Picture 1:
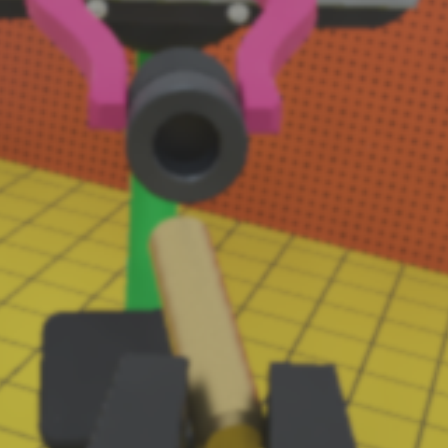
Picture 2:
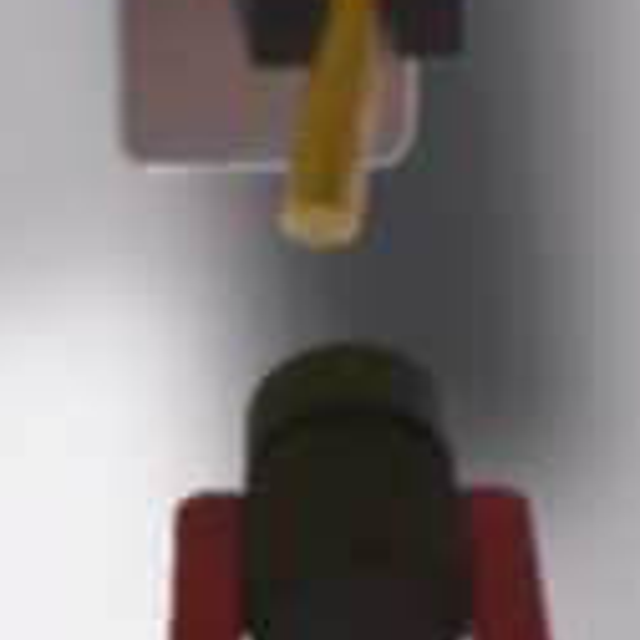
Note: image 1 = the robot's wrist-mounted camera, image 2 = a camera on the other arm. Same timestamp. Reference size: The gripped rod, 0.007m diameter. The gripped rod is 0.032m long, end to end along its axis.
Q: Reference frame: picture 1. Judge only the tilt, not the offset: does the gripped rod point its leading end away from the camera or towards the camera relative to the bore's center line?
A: Towards

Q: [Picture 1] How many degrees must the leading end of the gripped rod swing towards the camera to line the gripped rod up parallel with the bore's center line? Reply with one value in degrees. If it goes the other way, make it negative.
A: -15
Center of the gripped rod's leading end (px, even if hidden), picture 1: (178, 237)
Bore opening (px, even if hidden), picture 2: (346, 422)

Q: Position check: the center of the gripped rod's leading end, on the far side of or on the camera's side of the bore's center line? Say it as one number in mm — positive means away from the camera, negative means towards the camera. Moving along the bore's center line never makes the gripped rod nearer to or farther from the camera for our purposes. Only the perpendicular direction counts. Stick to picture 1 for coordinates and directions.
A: 3.0

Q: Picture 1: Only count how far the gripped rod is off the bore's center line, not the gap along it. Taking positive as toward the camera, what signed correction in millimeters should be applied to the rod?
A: +3.0 mm
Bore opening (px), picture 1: (187, 146)
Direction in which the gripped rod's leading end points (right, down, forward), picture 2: [-0.16, 0.83, -0.53]

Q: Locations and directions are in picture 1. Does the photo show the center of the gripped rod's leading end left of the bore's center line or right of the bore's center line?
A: Left

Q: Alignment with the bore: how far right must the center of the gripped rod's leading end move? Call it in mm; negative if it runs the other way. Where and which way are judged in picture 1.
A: 2.0
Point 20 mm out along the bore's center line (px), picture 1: (192, 199)
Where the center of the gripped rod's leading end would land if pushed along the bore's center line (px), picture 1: (173, 169)
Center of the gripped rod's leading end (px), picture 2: (319, 225)
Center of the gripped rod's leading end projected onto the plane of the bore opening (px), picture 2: (326, 391)
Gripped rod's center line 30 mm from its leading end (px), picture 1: (228, 426)
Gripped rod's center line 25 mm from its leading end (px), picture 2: (350, 31)
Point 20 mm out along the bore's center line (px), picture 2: (338, 279)
